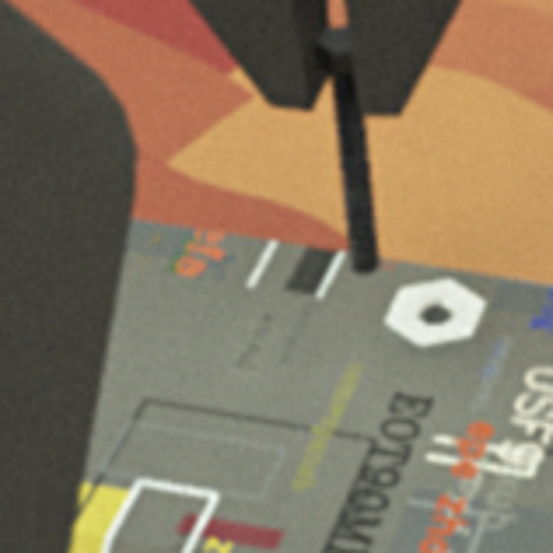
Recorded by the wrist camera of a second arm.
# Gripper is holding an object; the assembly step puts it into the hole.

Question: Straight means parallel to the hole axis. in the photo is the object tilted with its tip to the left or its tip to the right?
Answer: right
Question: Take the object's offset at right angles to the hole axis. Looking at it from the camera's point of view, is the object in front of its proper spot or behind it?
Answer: front
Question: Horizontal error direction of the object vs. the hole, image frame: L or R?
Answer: L
